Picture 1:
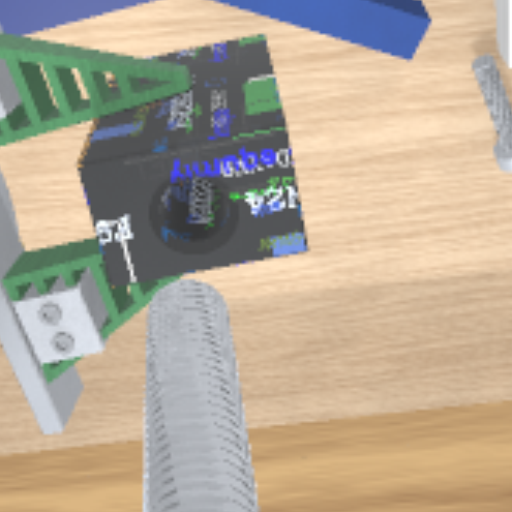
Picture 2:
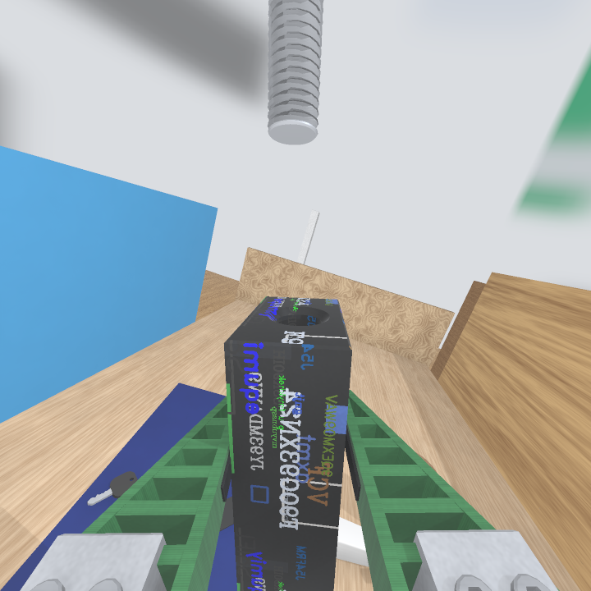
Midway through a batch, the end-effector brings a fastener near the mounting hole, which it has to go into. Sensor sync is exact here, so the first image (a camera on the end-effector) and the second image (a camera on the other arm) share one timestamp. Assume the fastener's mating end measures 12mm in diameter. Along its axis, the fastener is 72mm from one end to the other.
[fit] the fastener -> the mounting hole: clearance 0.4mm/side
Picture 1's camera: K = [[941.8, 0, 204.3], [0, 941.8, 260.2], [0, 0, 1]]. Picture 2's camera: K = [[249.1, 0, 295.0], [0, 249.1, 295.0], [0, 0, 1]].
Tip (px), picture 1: (187, 314)
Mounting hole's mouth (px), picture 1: (193, 214)
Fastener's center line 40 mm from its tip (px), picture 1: (199, 493)
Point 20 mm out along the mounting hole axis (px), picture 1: (191, 259)
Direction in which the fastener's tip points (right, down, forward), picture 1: [-0.05, -0.42, 0.91]
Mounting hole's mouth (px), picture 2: (298, 315)
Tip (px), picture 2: (292, 135)
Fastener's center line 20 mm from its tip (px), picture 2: (295, 35)
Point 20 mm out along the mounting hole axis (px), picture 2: (300, 240)
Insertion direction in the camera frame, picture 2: [-0.02, 0.97, 0.24]
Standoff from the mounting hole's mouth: 0.0440 m
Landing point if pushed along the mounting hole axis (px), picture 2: (290, 314)
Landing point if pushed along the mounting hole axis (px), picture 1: (193, 201)
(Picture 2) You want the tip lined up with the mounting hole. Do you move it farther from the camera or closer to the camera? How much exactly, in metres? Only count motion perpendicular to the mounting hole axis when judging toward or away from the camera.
Closer, 0.0006 m
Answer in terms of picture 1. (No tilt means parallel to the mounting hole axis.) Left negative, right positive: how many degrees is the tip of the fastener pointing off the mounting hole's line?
-3°
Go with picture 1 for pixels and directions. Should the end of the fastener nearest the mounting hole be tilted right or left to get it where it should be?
right
